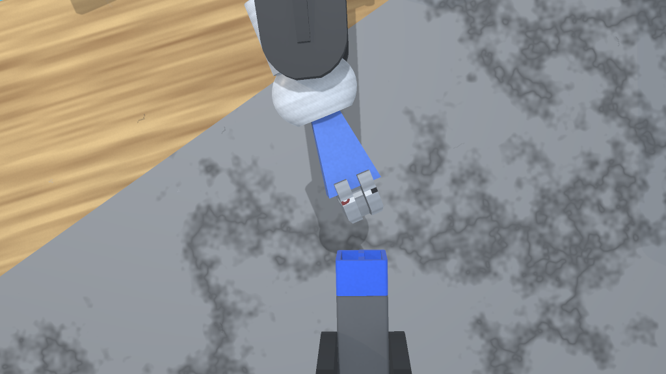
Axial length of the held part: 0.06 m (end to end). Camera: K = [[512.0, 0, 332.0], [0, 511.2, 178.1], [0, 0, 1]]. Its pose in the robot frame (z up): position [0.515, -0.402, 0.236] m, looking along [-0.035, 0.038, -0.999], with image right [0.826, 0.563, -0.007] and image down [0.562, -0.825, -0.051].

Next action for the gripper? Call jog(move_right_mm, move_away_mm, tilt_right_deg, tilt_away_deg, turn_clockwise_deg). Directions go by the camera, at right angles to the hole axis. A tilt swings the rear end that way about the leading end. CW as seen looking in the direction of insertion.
jog(-1.0, 1.3, 20, 7, 10)

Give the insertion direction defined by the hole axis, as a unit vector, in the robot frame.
[0.58, -0.81, -0.12]

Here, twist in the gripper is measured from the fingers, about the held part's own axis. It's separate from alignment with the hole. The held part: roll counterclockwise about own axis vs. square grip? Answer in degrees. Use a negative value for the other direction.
8.5

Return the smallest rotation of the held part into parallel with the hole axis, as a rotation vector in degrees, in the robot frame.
[-6, -1, -20]

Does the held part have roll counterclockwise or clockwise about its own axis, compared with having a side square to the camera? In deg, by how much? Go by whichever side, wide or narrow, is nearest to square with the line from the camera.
counterclockwise, 6.1 degrees

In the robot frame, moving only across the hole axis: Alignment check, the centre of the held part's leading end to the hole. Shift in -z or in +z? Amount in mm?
-z, 1.4 mm
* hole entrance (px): (361,254)
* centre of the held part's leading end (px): (364,214)
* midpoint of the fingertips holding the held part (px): (311,82)
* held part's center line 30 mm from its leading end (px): (321,106)
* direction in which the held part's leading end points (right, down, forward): [0.37, 0.92, 0.15]
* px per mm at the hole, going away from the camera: 0.8
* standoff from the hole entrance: 11.1 mm
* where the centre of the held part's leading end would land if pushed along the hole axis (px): (365,256)
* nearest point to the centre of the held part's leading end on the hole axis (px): (360,213)
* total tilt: 21.3 degrees
